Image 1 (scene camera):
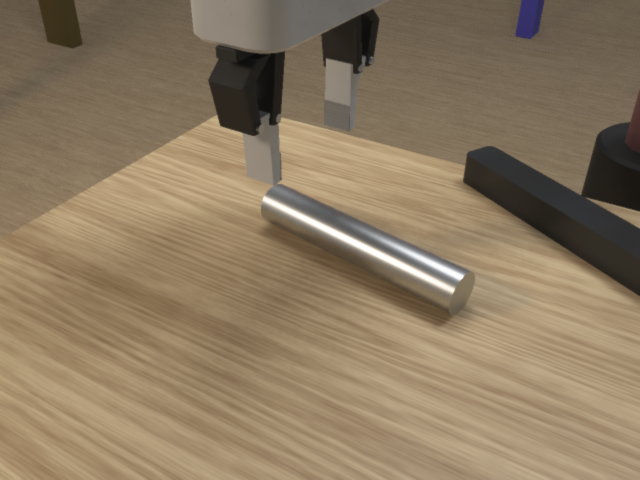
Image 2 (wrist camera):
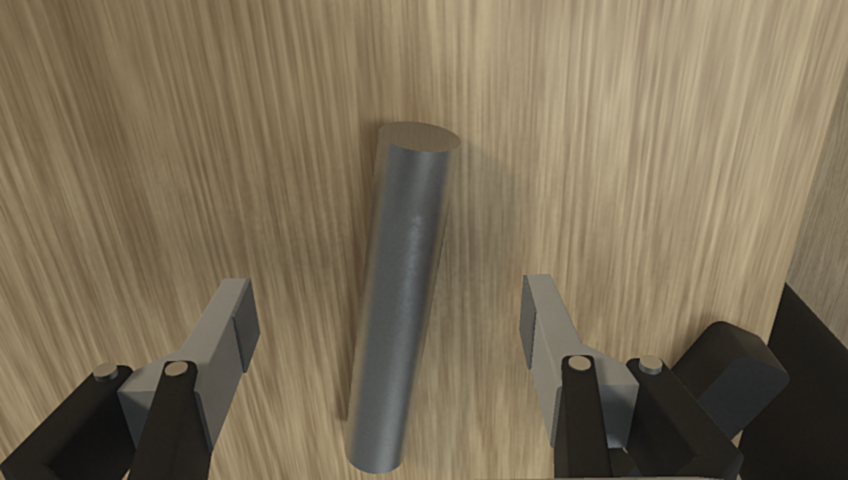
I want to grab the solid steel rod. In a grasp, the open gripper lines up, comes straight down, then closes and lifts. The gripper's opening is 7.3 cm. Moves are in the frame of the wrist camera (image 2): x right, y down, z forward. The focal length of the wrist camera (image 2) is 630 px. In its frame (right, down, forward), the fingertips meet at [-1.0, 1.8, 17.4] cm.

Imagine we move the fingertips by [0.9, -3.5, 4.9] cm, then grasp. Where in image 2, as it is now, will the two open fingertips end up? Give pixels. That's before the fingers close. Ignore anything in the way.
[318, 192] and [525, 189]

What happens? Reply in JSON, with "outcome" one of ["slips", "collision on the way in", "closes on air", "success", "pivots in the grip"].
{"outcome": "pivots in the grip"}

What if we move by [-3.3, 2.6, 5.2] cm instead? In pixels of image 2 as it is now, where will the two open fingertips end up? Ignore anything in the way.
[202, 364] and [405, 361]

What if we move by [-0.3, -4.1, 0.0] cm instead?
[244, 159] and [509, 155]

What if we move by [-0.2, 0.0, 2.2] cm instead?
[269, 298] and [503, 295]

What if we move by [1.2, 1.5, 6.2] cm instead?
[333, 328] and [528, 325]
